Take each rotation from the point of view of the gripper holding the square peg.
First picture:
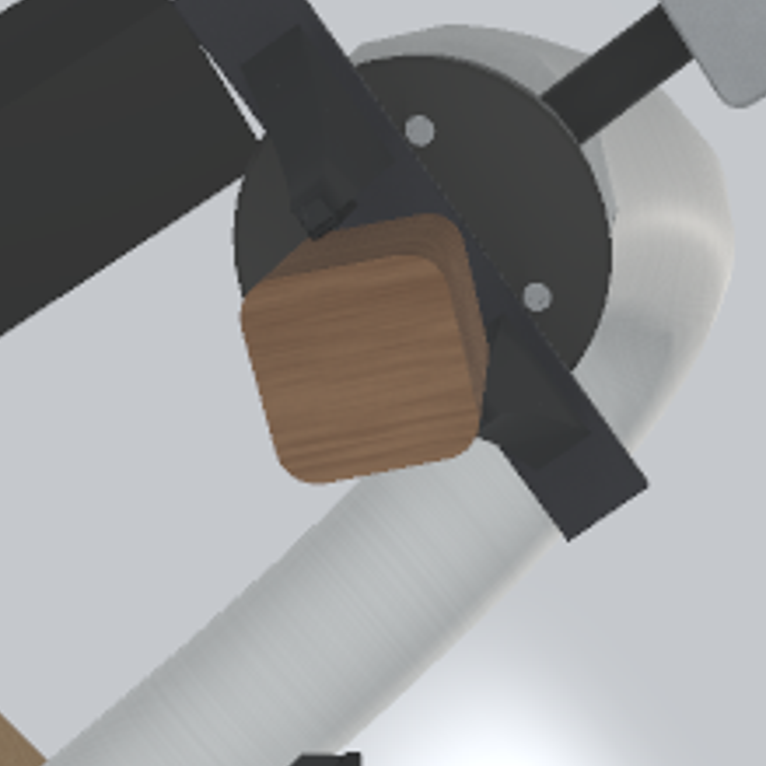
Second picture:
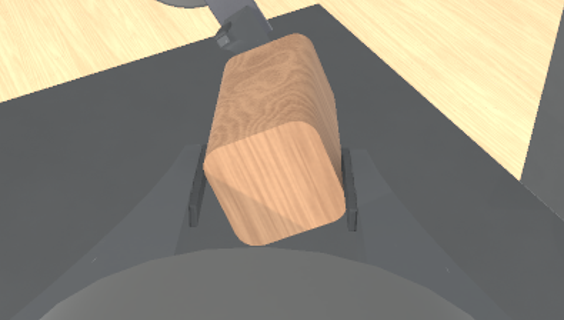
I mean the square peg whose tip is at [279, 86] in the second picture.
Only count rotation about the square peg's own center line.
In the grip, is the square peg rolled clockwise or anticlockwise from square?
Anticlockwise
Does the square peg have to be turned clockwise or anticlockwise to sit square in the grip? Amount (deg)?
23° clockwise
